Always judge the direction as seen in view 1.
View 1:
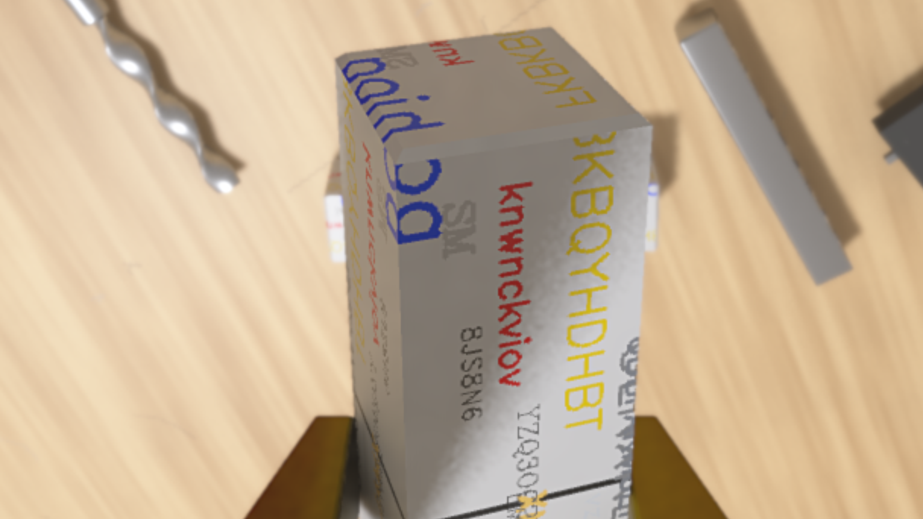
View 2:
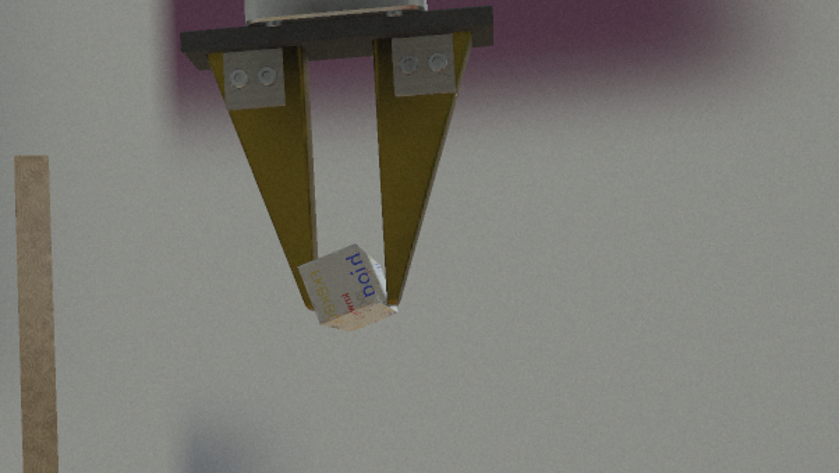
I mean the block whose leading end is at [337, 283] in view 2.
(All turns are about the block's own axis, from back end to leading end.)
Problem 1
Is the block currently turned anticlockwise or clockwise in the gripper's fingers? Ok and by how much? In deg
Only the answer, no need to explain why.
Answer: Anticlockwise, 18°
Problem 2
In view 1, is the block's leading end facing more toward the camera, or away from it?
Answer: Toward
